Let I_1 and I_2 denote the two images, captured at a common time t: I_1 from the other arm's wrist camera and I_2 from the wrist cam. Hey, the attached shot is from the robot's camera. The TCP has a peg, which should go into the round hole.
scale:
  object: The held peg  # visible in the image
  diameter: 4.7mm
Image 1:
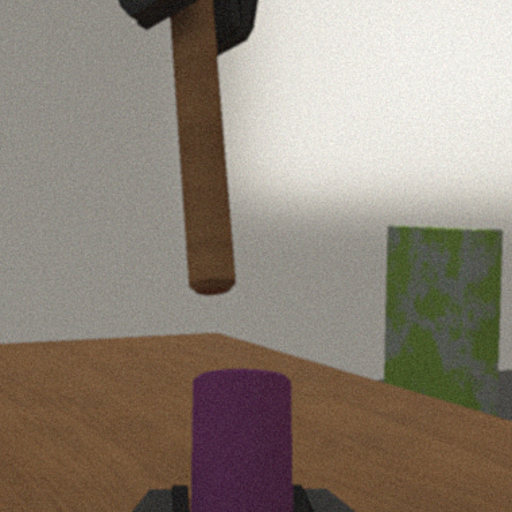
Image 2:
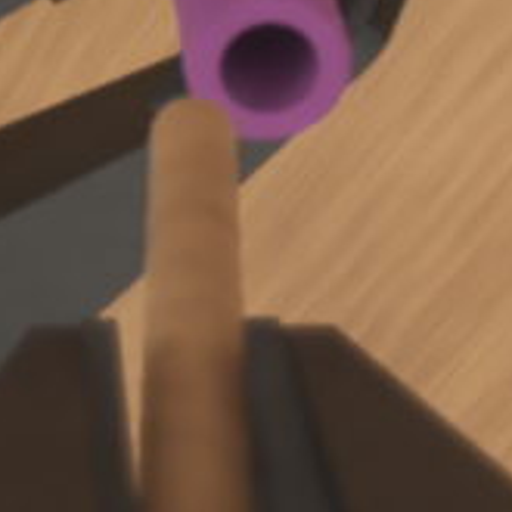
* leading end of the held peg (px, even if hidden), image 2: (193,131)
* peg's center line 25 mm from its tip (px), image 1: (195,62)
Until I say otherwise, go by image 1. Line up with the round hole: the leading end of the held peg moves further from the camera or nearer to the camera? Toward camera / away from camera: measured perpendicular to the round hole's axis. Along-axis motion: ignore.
further
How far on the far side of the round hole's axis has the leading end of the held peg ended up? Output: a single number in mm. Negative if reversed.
-4.2
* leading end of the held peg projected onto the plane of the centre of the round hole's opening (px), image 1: (212,369)
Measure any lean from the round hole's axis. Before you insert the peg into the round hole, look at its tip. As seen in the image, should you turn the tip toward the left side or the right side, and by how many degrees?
The left side, 5 degrees
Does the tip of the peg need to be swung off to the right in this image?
No.
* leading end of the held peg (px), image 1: (213,291)
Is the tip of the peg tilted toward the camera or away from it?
away
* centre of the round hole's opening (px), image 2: (269,68)
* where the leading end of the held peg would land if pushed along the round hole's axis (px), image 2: (183,72)
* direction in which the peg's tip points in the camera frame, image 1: [0.06, 0.96, -0.27]
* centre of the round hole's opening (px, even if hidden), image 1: (241,378)
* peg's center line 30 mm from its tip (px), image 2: (194,403)
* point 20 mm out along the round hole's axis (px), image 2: (309,231)
